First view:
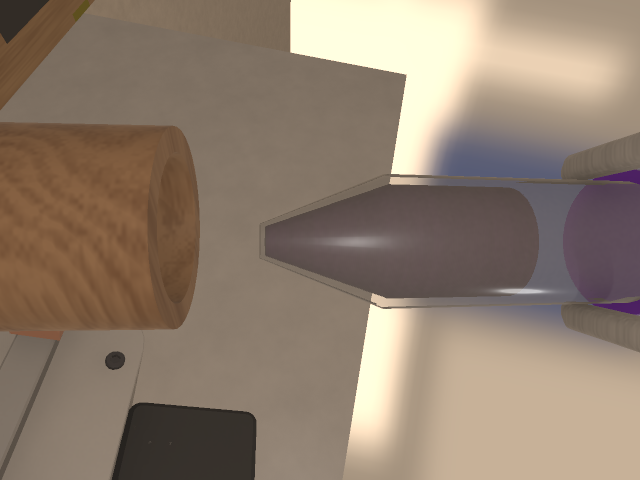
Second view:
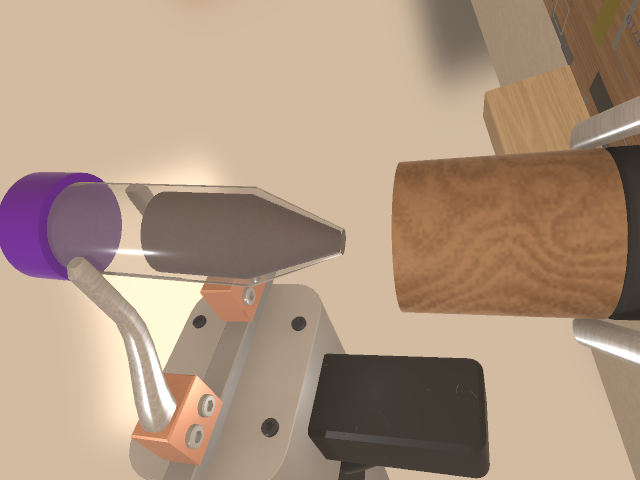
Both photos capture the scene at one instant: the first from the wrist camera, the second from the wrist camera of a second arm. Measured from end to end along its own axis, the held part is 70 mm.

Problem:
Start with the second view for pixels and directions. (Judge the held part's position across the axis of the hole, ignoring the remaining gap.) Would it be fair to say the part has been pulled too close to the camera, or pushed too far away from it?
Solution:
pulled
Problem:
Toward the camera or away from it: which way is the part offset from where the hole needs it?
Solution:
Toward
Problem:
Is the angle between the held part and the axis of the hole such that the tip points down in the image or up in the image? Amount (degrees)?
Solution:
4° down
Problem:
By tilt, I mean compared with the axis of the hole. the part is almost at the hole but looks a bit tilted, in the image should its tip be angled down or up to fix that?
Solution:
its tip should be angled up.
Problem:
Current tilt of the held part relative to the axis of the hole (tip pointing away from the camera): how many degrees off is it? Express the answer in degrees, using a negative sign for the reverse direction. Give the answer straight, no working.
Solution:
4
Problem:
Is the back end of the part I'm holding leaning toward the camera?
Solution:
Yes.
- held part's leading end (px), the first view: [259, 241]
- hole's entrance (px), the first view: [179, 228]
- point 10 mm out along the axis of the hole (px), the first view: [250, 228]
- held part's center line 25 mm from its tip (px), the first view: [422, 241]
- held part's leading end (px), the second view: [343, 241]
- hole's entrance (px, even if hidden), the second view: [403, 237]
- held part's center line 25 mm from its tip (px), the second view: [224, 235]
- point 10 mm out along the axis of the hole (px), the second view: [351, 238]
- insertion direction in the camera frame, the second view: [0.95, -0.02, -0.31]
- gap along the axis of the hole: 11 mm
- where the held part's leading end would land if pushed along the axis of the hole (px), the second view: [401, 241]
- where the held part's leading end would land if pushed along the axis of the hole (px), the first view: [180, 240]
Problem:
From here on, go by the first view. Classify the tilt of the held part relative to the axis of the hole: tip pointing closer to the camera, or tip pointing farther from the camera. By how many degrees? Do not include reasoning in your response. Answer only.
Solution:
6° closer
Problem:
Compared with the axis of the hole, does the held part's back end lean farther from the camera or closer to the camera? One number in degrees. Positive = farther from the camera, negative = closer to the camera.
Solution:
6
